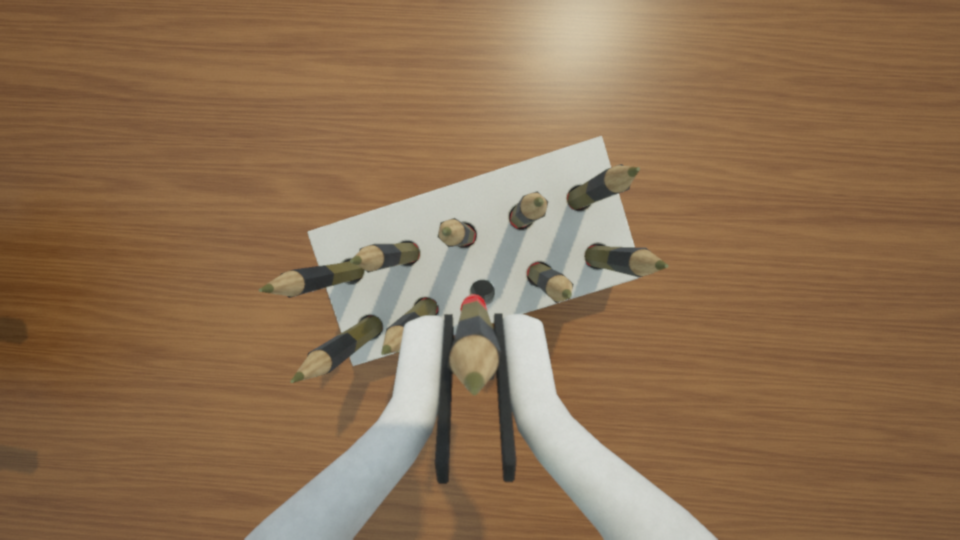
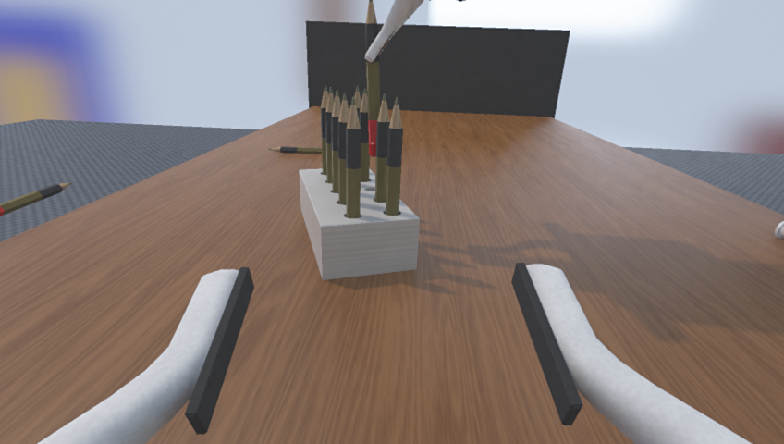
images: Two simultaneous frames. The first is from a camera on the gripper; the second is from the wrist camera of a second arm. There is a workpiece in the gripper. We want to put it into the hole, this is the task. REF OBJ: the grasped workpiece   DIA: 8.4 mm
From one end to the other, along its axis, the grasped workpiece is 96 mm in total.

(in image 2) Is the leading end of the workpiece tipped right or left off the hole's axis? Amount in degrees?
Right, 3°
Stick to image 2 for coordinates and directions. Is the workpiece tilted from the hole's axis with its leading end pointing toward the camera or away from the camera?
Toward
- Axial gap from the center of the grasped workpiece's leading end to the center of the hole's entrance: 23.8 mm
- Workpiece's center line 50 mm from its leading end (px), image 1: (473, 329)
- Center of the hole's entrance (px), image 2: (371, 189)
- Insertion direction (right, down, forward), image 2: [-0.04, 0.93, 0.37]
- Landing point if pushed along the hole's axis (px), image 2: (374, 190)
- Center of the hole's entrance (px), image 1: (482, 292)
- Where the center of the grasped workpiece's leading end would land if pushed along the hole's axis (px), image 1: (476, 297)
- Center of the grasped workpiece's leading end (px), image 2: (375, 156)
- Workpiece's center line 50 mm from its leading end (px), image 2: (373, 76)
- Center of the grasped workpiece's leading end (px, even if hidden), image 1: (473, 306)
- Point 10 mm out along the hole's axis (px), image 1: (481, 295)
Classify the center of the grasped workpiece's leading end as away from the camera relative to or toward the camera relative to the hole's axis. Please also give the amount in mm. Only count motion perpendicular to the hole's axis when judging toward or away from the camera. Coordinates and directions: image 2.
Toward, 2.5 mm
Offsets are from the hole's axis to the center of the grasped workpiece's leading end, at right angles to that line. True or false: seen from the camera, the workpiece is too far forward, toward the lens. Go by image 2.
True
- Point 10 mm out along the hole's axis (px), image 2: (372, 175)
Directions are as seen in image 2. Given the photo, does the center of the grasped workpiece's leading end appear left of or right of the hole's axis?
Right
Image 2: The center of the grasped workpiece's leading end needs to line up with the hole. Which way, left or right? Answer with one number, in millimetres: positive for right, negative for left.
-1.9
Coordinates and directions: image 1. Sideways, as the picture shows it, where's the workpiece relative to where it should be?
Too far left
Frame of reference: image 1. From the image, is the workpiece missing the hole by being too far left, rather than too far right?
Yes
